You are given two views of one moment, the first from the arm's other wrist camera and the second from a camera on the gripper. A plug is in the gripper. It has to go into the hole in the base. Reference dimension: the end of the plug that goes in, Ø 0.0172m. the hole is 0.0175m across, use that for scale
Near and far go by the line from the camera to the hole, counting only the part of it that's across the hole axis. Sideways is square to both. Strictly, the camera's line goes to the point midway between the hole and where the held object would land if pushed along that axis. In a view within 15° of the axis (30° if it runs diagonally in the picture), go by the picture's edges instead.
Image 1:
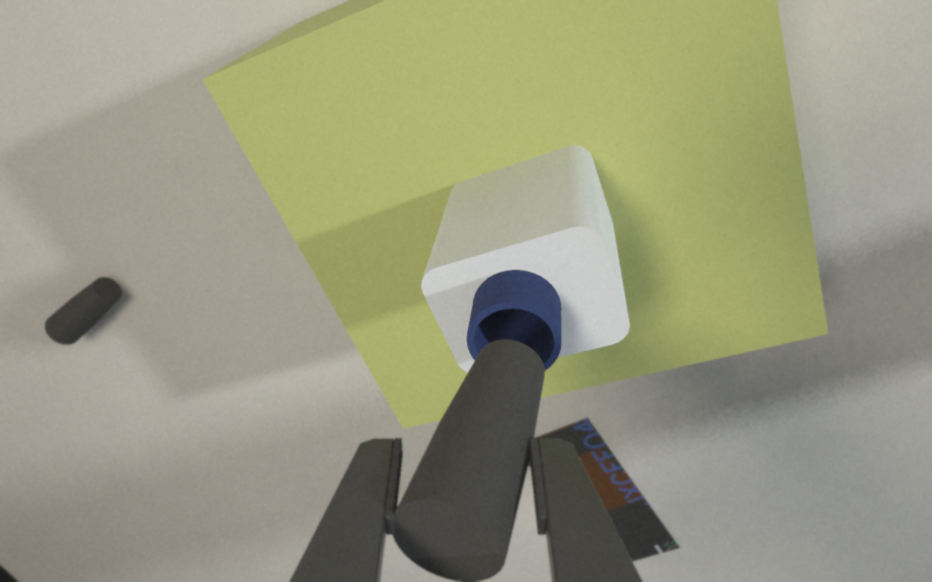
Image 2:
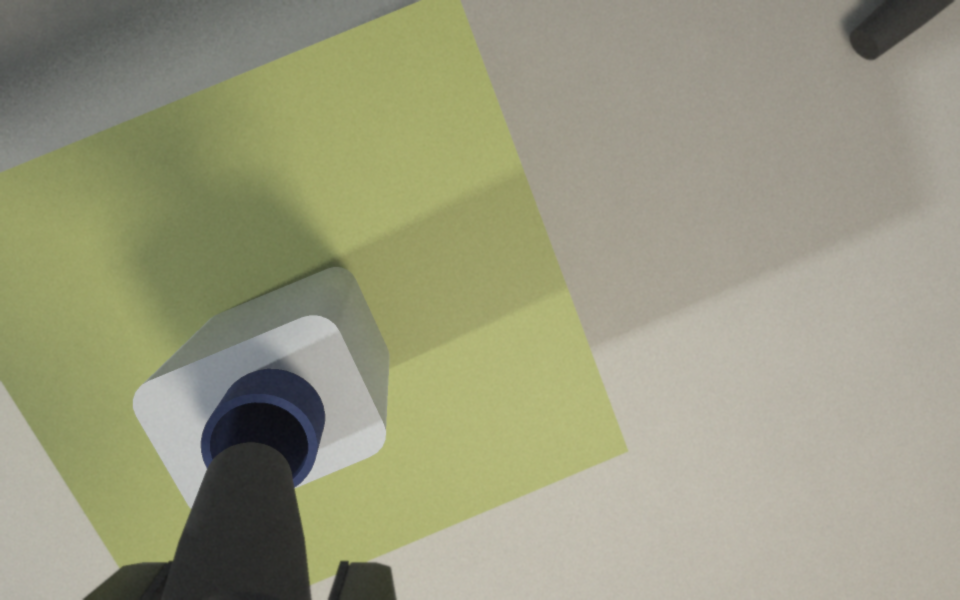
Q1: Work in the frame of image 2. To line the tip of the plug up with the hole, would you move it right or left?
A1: left
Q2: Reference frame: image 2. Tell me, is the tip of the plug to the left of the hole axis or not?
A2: no
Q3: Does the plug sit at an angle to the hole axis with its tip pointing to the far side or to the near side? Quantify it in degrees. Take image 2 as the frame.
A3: far side, 4.4 degrees
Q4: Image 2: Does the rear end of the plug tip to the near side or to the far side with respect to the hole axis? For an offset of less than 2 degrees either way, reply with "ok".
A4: near side
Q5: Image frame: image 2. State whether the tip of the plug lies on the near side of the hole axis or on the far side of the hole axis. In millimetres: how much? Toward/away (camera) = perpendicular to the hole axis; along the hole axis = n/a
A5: far side, 1.1 mm
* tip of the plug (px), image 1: (510, 368)
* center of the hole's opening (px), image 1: (513, 342)
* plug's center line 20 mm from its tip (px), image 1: (485, 436)
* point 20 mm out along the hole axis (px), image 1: (508, 403)
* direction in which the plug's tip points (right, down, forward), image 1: [0.27, -0.51, 0.81]
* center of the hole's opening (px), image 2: (259, 447)
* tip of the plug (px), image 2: (248, 481)
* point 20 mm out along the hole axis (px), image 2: (233, 503)
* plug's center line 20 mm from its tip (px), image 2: (242, 547)
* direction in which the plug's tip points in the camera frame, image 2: [-0.27, -0.22, 0.94]
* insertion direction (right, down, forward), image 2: [-0.11, -0.23, 0.97]
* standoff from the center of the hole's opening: 10.7 mm
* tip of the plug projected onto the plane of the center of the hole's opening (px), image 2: (260, 453)
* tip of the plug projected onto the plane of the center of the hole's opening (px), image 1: (513, 337)
